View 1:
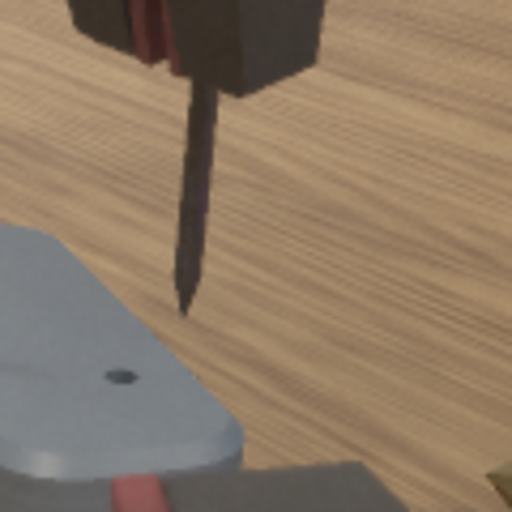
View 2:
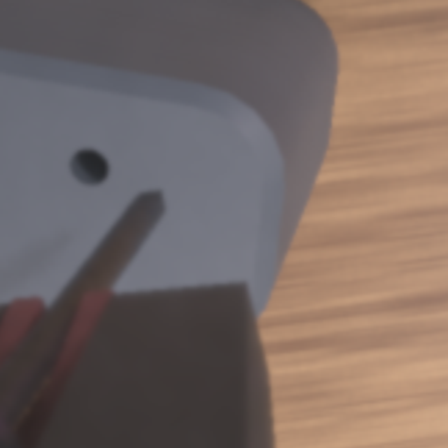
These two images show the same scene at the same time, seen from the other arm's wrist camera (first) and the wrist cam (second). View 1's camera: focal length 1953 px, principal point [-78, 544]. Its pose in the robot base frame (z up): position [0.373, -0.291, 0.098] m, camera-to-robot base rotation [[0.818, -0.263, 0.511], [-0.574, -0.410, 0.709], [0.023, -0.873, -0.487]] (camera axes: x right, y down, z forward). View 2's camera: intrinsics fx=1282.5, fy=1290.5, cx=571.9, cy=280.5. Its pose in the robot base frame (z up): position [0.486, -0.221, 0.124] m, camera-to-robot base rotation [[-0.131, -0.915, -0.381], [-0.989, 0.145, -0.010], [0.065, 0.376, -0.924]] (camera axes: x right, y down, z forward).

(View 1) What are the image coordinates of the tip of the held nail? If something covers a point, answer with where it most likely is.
[183, 316]

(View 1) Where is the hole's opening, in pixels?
[121, 376]

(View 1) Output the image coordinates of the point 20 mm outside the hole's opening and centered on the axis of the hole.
[142, 116]

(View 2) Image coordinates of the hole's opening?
[89, 167]

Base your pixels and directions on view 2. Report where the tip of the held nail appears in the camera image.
[160, 191]

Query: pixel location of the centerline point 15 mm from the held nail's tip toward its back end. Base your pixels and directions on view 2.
[93, 281]

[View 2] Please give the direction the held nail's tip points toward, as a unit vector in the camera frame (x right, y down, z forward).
[-0.06, -0.38, 0.92]

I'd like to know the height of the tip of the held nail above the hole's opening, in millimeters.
7.2 mm

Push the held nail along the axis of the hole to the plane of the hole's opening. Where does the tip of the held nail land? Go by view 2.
[184, 158]

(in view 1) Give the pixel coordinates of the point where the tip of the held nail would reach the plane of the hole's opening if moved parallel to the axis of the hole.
[174, 408]

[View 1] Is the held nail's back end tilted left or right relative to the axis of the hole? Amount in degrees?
0°

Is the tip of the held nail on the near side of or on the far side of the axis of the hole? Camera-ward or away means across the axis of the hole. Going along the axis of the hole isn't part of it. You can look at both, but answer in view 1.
Near side

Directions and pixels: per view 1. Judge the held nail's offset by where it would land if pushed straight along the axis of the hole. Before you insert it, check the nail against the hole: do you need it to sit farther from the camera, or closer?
Farther

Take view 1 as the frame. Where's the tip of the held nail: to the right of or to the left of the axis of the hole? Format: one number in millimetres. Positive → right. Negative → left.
4.1

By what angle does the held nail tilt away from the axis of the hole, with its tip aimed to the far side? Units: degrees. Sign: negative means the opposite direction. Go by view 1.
0
